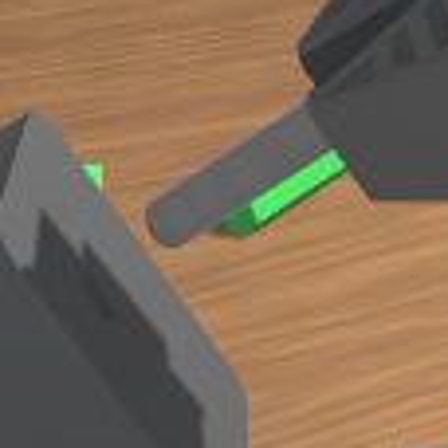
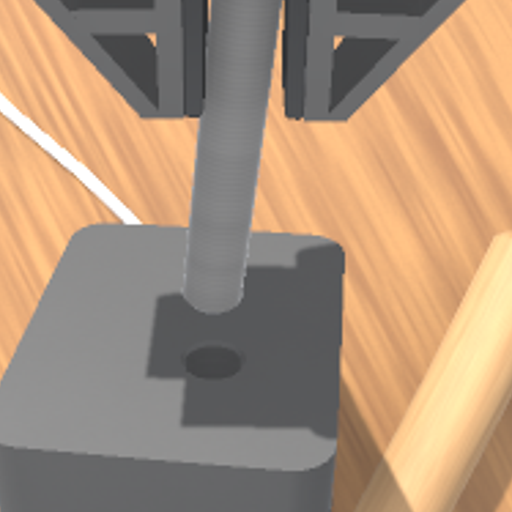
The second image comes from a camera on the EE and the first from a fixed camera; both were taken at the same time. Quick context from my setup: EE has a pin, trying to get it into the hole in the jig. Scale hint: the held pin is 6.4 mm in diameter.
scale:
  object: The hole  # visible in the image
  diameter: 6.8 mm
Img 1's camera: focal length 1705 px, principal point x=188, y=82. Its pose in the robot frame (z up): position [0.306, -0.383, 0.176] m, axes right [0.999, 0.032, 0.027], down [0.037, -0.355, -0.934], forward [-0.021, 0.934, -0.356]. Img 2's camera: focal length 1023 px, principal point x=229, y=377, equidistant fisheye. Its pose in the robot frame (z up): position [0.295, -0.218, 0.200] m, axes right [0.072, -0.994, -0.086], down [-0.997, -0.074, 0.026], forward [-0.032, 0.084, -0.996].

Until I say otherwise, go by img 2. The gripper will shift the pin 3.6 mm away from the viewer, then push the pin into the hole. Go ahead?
Not yet. Tilt the pin's rear end 5 degrees to the left and 5 degrees away from the viewer, pivoting on its tip. Then make that move, and guide it straight in.

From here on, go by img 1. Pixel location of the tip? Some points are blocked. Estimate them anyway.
x=157, y=229

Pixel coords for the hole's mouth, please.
x=100, y=295

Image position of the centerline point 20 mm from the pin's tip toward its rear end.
x=296, y=140

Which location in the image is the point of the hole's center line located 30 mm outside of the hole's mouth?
x=317, y=169

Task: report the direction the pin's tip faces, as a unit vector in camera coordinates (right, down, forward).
[-0.78, 0.53, 0.34]

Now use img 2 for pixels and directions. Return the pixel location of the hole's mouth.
x=213, y=359

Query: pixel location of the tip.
x=211, y=300

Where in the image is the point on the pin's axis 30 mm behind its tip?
x=241, y=46

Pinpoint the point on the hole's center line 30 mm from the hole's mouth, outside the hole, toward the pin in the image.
x=213, y=121

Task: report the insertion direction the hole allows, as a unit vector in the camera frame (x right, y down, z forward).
[-0.01, 0.80, 0.60]

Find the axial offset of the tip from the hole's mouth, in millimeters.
10.4 mm

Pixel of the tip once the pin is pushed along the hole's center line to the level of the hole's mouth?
x=211, y=377

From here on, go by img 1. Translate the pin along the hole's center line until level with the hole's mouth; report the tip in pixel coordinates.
x=82, y=273

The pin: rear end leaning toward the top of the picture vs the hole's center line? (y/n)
yes
